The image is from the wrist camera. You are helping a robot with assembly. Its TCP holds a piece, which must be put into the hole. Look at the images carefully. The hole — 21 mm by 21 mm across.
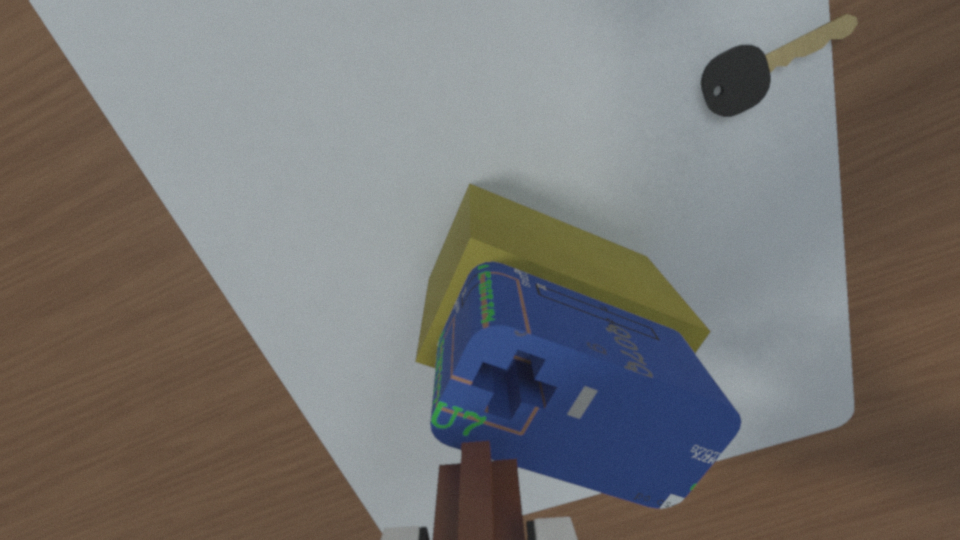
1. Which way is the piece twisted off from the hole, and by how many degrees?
Counterclockwise, 28°

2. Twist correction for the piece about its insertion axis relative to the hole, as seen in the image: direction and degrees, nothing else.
clockwise 28°

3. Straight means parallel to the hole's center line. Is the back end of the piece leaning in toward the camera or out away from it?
toward

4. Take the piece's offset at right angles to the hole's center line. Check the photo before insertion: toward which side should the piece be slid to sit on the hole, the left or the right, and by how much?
The right, 10.8 mm

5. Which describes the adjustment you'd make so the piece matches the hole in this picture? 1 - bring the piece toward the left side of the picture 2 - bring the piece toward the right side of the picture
2

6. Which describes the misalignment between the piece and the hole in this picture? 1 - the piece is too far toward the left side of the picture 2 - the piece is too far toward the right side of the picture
1

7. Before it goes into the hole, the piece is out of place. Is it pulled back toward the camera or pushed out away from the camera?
Pushed out
